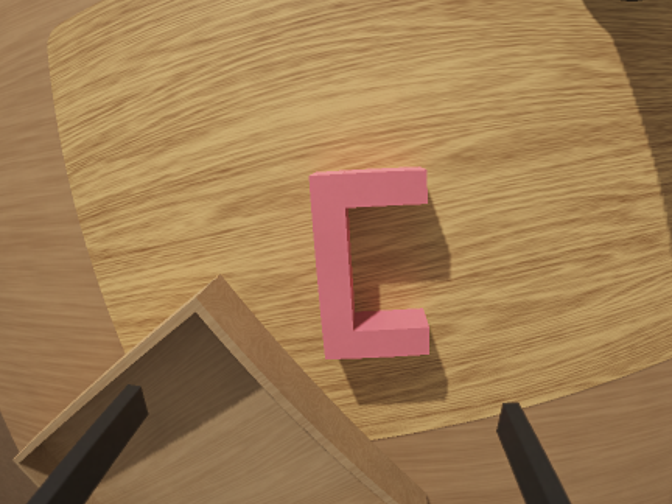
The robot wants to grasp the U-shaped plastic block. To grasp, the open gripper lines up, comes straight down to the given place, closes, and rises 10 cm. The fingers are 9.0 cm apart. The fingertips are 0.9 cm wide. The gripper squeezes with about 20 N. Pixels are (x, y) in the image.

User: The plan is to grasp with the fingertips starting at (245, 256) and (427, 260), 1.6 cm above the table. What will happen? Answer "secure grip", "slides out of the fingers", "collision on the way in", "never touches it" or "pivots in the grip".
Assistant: secure grip
